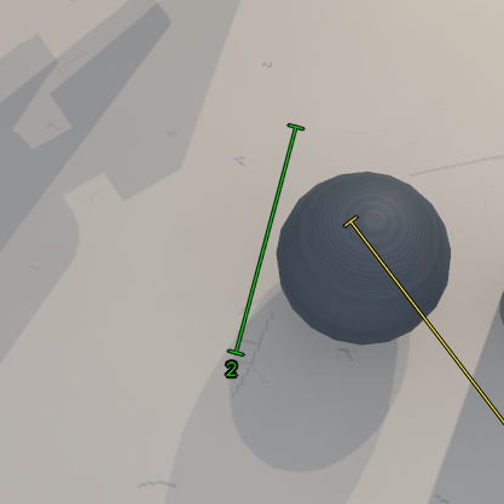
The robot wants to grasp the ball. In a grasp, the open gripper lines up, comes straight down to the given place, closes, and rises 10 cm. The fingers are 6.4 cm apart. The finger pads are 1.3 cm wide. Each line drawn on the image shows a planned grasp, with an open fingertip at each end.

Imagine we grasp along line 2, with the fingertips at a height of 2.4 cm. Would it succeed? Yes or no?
No
